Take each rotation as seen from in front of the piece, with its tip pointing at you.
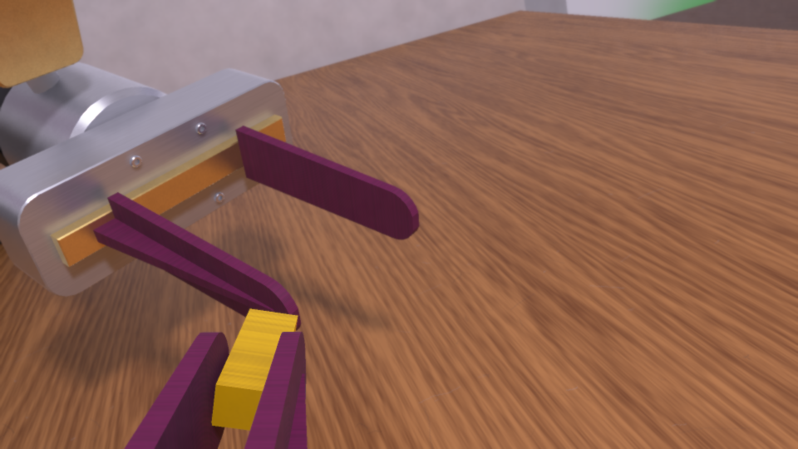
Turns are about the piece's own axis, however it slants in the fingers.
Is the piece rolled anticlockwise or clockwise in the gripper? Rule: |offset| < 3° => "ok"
anticlockwise
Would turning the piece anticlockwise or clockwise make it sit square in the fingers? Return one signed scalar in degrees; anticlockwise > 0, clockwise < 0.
-9
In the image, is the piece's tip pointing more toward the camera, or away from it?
away
